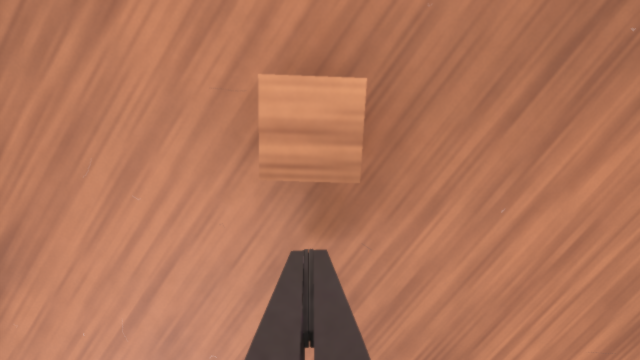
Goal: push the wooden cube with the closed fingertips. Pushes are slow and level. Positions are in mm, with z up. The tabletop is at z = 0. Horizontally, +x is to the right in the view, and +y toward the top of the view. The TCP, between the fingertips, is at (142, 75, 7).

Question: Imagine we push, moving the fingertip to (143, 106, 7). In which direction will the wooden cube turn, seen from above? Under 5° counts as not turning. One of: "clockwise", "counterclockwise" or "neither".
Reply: neither
